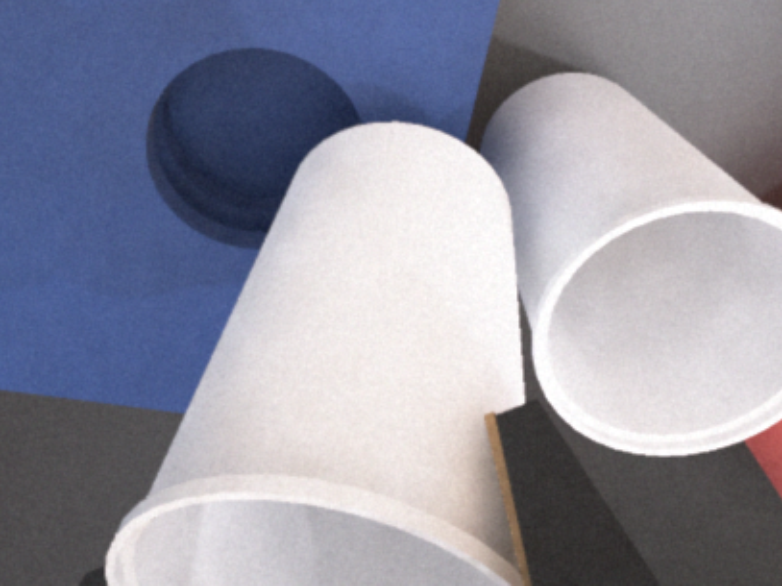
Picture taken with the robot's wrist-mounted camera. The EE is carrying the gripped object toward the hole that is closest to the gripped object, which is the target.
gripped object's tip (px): [397, 216]
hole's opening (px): [256, 154]
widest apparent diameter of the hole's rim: 221 px
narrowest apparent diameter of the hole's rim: 199 px
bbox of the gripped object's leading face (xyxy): [290, 123, 510, 298]
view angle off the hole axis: 25 degrees
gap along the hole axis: 11.4 mm
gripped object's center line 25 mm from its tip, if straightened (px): [409, 291]
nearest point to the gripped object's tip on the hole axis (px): [250, 179]
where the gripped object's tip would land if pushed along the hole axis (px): [393, 189]

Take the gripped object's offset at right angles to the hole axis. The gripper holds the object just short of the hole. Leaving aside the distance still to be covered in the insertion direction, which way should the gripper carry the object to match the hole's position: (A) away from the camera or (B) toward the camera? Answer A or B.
B

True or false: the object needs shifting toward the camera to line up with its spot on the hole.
True

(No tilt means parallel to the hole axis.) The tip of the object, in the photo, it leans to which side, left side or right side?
right

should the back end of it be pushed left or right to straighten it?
right

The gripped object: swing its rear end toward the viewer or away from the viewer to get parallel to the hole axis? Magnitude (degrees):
10 degrees toward

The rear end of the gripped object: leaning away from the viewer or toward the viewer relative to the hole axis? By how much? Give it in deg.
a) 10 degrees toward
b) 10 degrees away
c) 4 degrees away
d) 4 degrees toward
b
